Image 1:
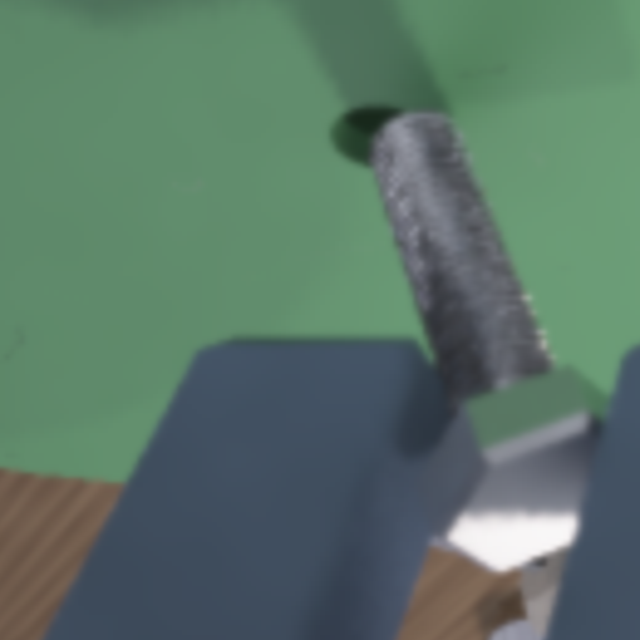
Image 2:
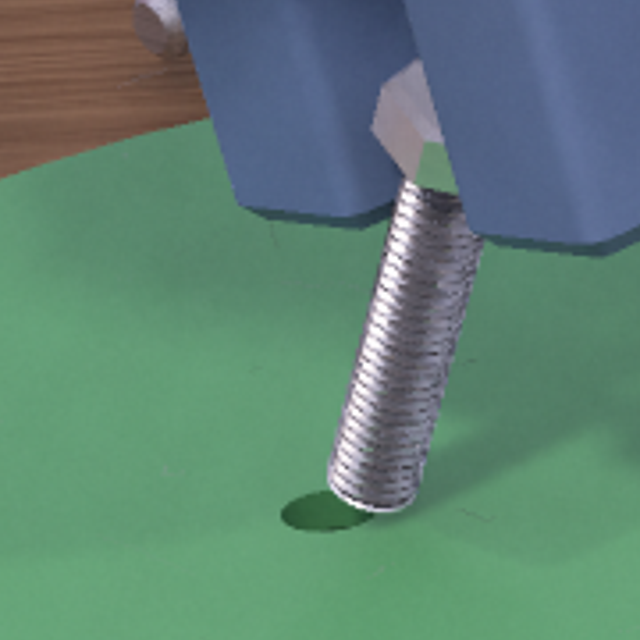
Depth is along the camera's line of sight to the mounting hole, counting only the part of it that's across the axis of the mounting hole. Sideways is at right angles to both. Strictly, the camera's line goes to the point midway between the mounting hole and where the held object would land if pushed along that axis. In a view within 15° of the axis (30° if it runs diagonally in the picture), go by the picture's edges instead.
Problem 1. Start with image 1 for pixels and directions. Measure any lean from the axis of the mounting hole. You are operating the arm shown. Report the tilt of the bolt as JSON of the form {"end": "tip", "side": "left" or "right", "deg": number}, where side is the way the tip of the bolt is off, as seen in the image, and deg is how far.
{"end": "tip", "side": "left", "deg": 19}
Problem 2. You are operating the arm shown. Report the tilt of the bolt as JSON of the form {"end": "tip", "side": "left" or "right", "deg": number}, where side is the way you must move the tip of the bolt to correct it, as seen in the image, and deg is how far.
{"end": "tip", "side": "right", "deg": 19}
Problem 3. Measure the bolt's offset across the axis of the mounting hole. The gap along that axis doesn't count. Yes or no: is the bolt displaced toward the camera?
Yes
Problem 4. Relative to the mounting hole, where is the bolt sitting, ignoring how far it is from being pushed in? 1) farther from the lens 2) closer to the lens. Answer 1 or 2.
2
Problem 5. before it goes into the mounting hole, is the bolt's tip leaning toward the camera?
no
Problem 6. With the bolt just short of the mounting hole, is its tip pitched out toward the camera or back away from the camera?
Back away from the camera
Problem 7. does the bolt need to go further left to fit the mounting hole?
yes
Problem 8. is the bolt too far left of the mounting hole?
no
